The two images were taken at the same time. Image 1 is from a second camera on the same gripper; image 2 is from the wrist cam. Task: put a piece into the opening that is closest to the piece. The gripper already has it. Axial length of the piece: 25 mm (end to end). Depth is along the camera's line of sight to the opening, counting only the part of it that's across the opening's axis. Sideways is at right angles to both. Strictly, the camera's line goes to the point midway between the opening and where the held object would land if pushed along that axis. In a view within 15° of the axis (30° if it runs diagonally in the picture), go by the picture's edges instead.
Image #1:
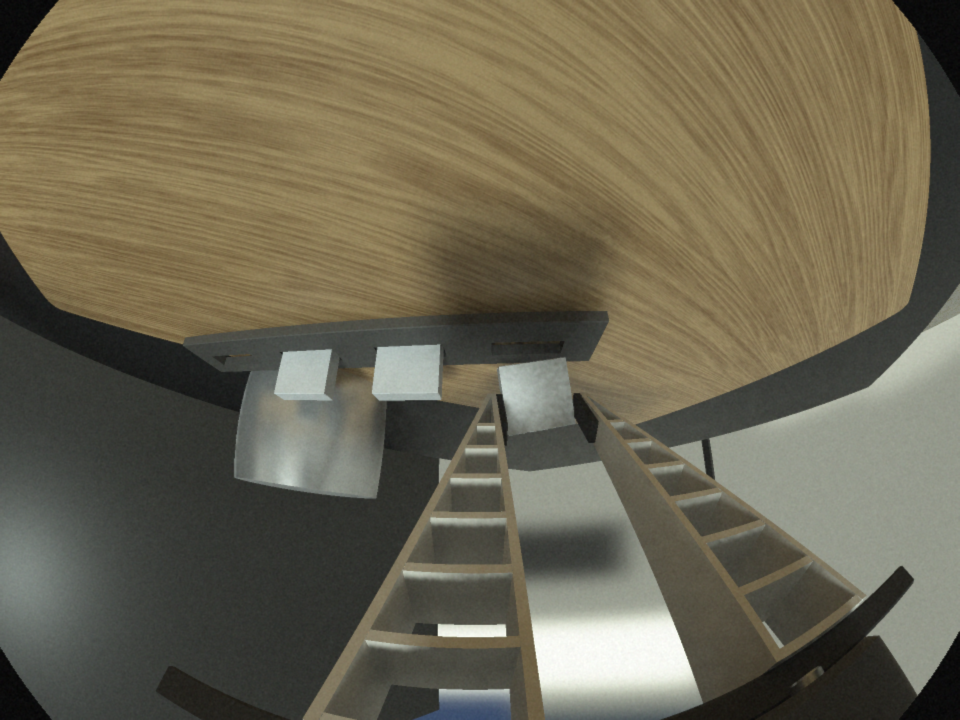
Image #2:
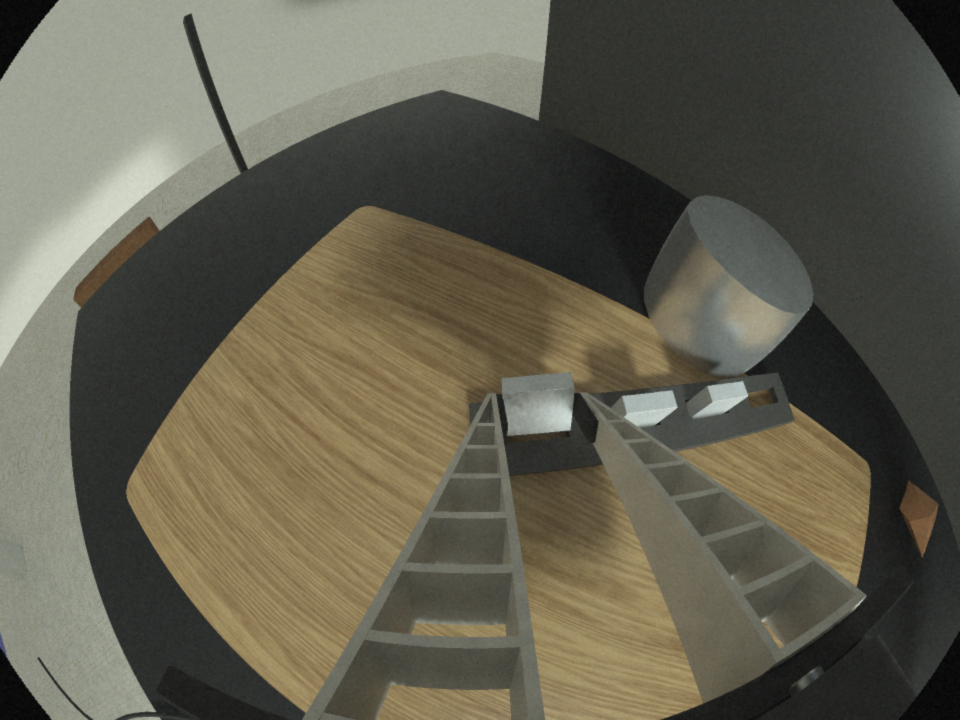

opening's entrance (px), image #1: (527, 348)
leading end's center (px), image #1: (530, 362)
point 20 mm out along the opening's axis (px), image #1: (530, 398)
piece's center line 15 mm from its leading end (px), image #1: (536, 403)
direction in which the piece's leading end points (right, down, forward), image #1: [-0.14, -0.98, 0.10]
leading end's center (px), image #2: (538, 425)
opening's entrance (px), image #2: (537, 428)
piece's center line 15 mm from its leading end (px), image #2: (537, 401)
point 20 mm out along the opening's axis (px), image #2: (546, 411)
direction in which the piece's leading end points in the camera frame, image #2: [0.14, 0.73, 0.67]
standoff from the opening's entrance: 6.5 mm
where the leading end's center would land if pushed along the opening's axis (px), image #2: (535, 430)
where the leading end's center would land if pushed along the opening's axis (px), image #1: (529, 347)
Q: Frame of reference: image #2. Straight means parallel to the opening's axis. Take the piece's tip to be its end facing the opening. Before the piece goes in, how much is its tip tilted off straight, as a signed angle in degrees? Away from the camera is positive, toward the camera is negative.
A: -12°
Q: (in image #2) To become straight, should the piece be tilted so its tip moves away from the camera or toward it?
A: It should be tilted so its tip moves away from the camera.
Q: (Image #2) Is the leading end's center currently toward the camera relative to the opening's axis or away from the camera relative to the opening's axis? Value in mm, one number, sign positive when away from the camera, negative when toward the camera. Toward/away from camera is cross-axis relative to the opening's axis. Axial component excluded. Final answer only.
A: -1.1
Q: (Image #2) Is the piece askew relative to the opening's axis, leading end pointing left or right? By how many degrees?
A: 17° right
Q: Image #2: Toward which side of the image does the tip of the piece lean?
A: Right
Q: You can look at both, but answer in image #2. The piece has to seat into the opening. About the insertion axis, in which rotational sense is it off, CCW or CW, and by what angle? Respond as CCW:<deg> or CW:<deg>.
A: CW:4
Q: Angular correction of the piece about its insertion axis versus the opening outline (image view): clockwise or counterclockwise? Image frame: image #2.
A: counterclockwise
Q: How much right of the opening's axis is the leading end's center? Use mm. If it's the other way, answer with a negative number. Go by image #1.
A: 0.8
